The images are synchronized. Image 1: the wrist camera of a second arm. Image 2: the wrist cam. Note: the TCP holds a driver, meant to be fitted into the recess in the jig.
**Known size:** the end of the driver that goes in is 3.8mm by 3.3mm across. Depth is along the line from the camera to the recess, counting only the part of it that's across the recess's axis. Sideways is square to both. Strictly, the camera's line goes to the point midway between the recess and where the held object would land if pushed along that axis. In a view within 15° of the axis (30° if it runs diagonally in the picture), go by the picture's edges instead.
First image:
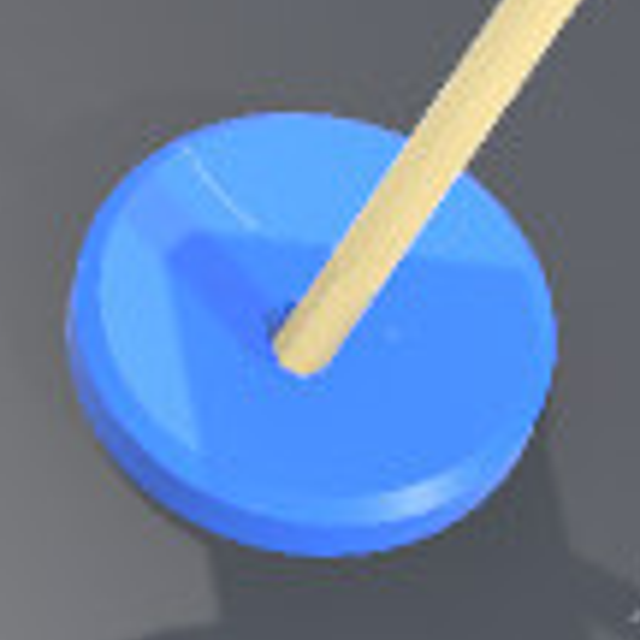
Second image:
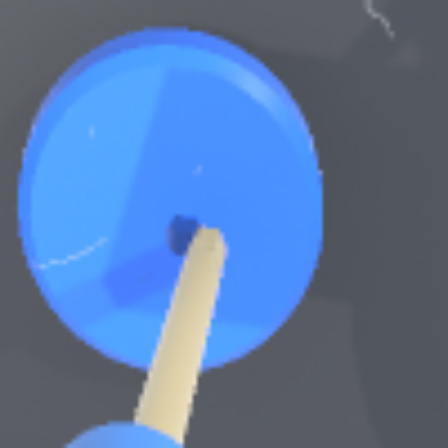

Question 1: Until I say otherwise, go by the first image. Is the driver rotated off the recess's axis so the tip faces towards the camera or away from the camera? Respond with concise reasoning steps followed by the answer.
If it were straight, the driver would be seen about 32° from end-on
It's seen about 45° from end-on
Its tail end leans 45 - 32 = 13° away from the camera, so its tip points towards the camera
Answer: Towards
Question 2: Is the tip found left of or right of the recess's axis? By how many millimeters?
Right, 0.8 mm
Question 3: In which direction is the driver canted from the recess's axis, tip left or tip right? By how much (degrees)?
Left, 10°
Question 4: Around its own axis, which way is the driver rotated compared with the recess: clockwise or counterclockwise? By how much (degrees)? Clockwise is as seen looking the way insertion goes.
Unclear from this view: somewhere between 13° clockwise and 15° counterclockwise. A closer look or another angle would help.
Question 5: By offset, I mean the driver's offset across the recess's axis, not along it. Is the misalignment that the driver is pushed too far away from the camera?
No
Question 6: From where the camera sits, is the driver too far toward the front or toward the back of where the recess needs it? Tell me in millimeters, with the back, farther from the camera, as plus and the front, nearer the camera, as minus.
-2.4 mm
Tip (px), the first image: (297, 357)
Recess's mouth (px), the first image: (294, 327)
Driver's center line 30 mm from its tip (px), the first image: (493, 69)
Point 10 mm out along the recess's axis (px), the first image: (322, 249)
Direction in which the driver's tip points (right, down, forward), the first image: [-0.25, 0.57, 0.78]
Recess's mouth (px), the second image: (184, 235)
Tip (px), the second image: (208, 246)
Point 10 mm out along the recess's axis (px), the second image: (184, 292)
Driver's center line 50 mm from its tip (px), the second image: (163, 412)
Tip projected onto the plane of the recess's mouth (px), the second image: (208, 242)
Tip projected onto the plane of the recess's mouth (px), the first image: (295, 361)
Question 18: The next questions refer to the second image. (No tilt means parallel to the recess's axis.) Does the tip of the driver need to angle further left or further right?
Further left
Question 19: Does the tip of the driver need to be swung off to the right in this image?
No.
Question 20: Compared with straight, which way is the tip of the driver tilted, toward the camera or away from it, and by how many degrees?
Away from the camera, 15°
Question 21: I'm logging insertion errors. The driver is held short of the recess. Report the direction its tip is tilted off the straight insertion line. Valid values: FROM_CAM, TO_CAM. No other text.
FROM_CAM
